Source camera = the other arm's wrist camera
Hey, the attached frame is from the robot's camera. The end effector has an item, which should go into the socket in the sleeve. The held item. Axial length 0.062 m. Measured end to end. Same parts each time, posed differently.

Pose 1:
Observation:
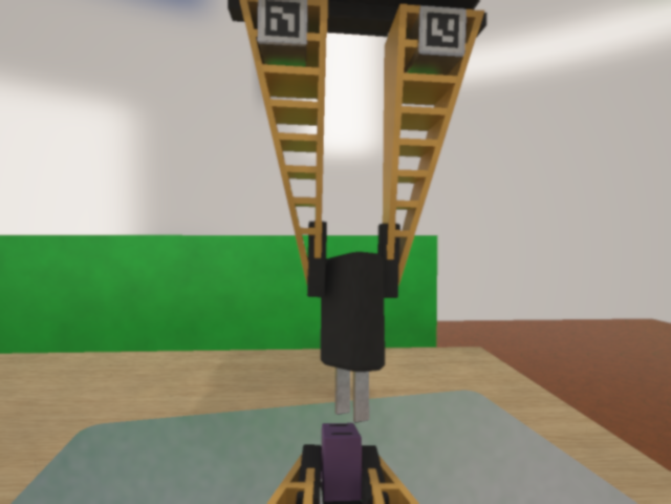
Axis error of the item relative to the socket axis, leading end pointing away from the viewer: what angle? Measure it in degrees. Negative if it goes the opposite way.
3

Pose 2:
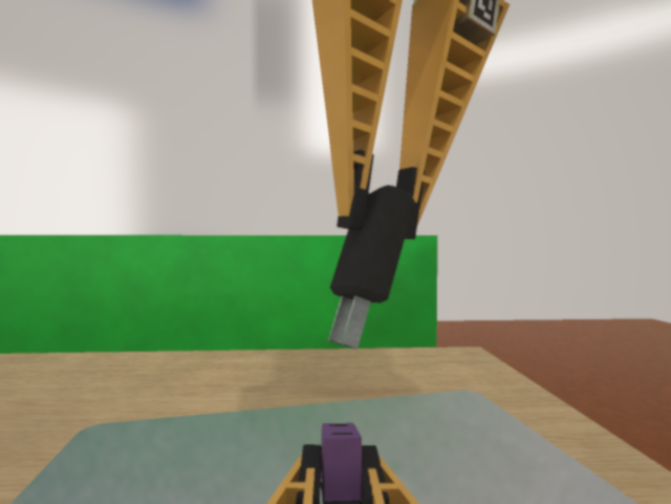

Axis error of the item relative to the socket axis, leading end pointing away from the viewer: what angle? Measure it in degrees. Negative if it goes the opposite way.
-2
